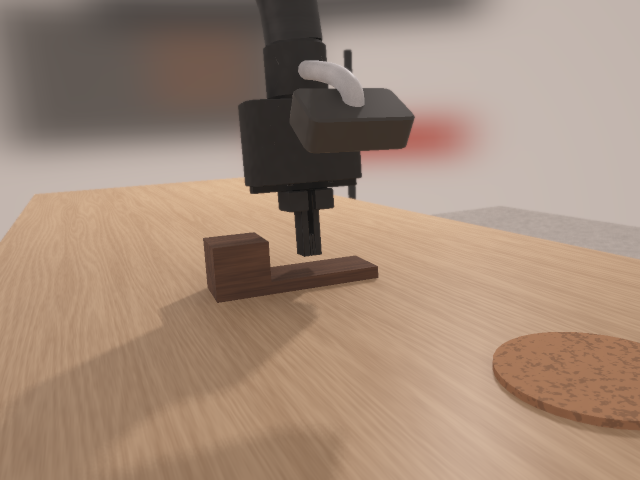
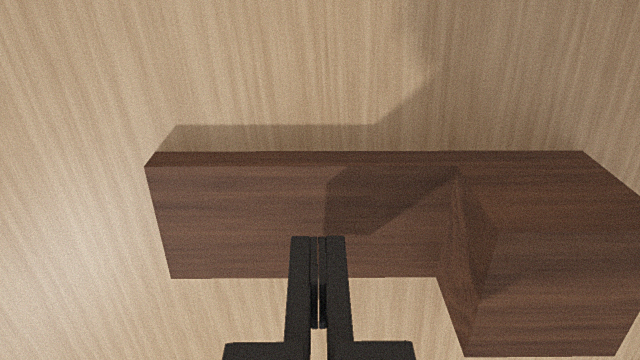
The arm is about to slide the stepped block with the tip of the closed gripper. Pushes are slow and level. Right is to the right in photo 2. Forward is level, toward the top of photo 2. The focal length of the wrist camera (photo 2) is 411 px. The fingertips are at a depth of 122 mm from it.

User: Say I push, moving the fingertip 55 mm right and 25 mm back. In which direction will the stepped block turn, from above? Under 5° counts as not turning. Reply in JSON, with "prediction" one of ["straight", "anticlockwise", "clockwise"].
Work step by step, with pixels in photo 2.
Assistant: The push goes from (318, 259) to (485, 315).
In photo 2, it goes mostly right.
The center of mass is at (445, 237). Projected to the push's height, it's at (450, 249).
The push's line passes below the center of mass.
Pushing right, below the center of mass, turns it counterclockwise.
Answer: {"prediction": "anticlockwise"}
